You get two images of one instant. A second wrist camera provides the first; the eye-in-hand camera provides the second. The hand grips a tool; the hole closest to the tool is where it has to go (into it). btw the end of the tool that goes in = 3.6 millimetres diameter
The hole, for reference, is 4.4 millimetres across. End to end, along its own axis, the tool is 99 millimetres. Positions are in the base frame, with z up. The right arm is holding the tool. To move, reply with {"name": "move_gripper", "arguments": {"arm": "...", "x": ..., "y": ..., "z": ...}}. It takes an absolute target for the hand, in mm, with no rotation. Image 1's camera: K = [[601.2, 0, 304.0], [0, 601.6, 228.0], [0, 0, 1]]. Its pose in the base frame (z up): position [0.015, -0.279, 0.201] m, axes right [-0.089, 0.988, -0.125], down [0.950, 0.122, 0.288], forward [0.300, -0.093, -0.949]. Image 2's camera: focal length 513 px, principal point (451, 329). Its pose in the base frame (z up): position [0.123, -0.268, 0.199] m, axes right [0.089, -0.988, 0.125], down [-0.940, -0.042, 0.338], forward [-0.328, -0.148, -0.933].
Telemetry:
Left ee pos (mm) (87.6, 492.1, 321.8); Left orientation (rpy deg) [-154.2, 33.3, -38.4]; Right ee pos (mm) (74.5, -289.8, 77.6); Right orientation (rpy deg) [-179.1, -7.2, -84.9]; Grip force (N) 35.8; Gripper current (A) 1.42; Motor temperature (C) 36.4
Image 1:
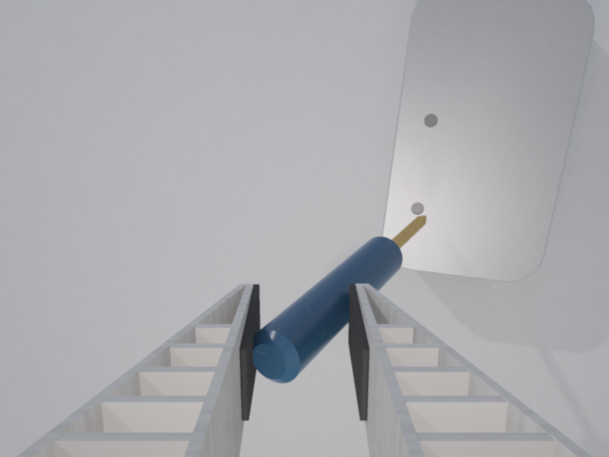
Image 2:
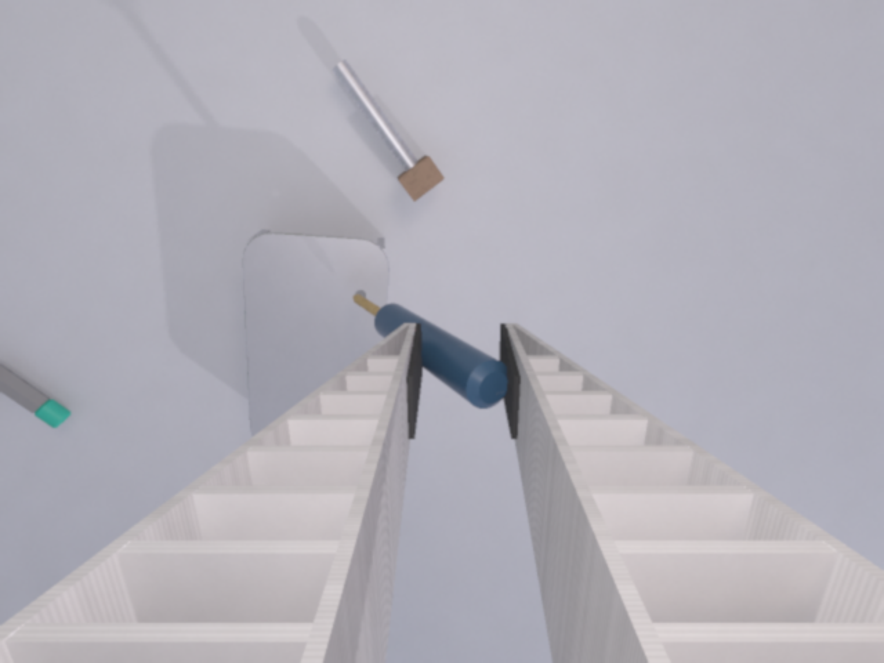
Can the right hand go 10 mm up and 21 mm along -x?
{"name": "move_gripper", "arguments": {"arm": "right", "x": 53.5, "y": -289.8, "z": 87.6}}
